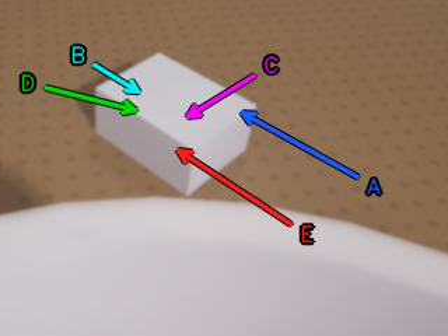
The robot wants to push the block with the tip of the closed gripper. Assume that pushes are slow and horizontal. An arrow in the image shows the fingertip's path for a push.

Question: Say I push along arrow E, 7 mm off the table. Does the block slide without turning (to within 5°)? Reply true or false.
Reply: false
